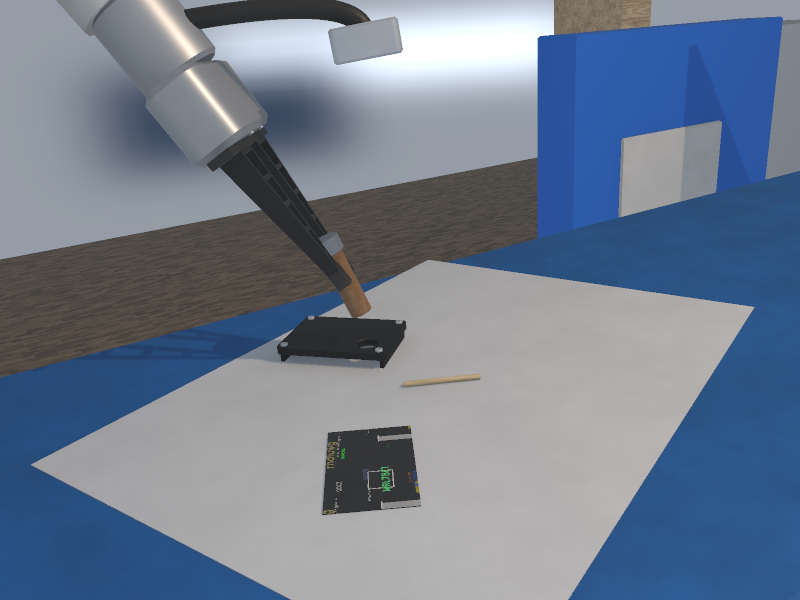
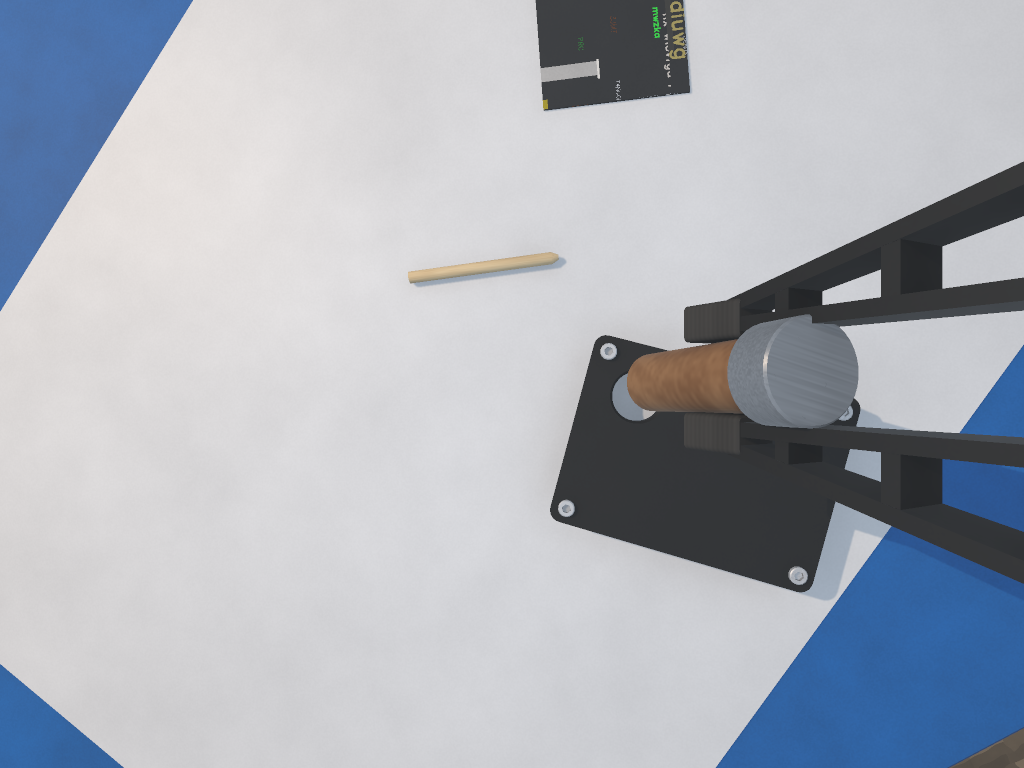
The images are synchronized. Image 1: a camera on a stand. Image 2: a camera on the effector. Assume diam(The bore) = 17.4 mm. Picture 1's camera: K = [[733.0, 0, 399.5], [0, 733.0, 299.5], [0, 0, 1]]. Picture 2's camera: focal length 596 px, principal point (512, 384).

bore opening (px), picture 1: (367, 343)
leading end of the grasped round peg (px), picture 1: (361, 311)
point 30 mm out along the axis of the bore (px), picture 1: (364, 307)
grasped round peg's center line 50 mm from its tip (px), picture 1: (332, 255)
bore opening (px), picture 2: (637, 396)
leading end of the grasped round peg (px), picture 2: (653, 382)
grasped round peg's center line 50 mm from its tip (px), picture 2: (764, 374)
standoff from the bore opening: 28.4 mm
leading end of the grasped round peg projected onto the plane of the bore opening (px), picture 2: (643, 384)
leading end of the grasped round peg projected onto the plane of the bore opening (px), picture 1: (364, 345)
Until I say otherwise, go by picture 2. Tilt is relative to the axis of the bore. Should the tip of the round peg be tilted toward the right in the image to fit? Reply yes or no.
yes
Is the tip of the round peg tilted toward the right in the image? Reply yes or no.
no
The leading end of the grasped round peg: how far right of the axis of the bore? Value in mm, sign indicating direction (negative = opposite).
+1.9
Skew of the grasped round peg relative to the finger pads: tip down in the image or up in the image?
down
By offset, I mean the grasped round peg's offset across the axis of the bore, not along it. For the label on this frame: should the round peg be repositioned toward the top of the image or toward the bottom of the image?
Bottom
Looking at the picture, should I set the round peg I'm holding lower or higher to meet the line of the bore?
lower
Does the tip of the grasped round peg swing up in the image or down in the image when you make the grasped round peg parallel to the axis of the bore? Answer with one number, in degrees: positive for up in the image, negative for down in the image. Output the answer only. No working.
+0.9
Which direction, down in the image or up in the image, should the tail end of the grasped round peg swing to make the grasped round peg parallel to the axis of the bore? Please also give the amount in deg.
down, 0.9°
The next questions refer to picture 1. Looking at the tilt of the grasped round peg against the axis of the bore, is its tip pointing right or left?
right
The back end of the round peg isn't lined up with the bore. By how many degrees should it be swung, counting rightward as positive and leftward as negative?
+21.3°
